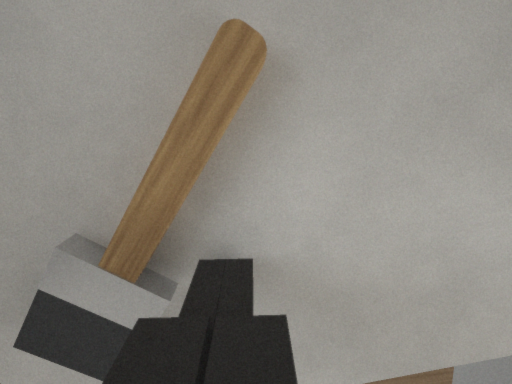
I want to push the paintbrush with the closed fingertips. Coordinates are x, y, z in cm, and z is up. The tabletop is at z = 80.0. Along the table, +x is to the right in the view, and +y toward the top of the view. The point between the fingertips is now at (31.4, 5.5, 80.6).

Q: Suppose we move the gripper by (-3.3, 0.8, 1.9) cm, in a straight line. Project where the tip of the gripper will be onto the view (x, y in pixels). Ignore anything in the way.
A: (140, 287)

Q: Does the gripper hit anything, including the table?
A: No
